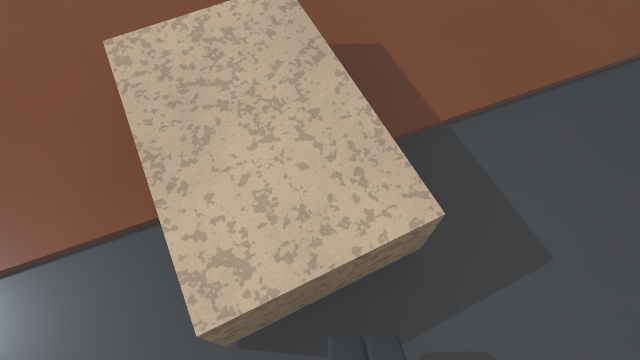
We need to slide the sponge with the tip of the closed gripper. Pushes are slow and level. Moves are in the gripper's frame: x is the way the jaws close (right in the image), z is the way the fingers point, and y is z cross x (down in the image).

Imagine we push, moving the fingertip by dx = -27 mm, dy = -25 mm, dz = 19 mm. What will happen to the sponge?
It slides, and turns clockwise by about 10° (seen from above).
